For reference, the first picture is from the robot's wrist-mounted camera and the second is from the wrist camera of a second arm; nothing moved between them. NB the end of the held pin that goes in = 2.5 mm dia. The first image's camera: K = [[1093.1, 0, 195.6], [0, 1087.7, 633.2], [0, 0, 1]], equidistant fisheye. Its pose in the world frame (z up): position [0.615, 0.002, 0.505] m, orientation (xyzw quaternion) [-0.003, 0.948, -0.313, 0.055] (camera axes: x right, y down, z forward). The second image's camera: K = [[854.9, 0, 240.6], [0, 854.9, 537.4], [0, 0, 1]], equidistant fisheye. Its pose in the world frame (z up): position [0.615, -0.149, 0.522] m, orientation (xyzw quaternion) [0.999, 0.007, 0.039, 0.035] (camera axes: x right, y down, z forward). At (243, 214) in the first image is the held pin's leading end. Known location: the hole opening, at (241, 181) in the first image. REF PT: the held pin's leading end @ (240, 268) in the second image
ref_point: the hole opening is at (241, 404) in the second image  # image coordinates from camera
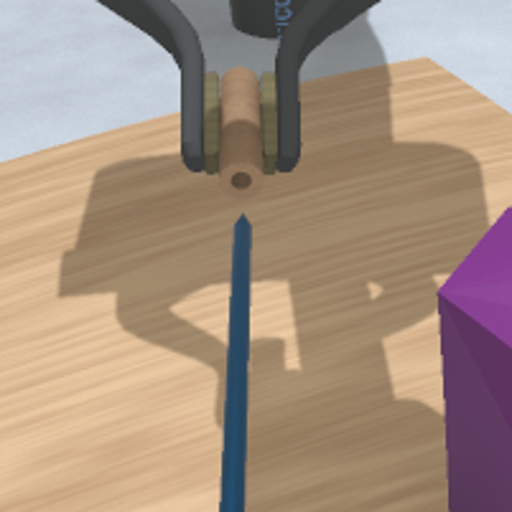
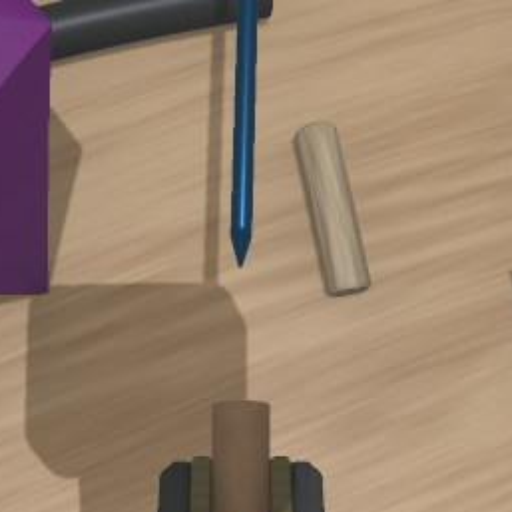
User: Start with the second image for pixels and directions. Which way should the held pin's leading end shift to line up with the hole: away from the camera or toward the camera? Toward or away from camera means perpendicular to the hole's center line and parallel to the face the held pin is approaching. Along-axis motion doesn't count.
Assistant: Away

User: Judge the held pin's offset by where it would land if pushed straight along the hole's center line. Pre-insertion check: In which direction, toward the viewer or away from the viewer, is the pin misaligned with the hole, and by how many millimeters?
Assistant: Toward the viewer, 4.4 mm

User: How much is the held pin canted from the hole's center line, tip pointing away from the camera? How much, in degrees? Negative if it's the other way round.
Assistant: 6

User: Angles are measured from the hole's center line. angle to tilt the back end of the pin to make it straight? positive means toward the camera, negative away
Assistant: -6°

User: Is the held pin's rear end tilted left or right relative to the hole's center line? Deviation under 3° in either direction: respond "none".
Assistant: none
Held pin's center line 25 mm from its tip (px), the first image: (239, 319)
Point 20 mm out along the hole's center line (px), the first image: (242, 262)
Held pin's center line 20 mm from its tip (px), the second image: (244, 105)
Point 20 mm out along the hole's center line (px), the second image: (241, 240)
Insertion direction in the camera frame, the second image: [0.00, 1.00, 0.00]
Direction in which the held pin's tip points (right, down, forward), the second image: [-0.03, 0.99, 0.10]
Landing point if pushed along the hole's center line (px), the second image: (240, 398)
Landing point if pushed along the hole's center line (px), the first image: (242, 156)

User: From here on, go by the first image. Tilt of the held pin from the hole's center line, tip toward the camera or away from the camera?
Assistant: Away

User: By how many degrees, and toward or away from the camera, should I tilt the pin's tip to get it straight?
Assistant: 6 degrees, toward the camera.

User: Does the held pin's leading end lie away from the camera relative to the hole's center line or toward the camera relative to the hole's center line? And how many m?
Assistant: 0.0044 m toward
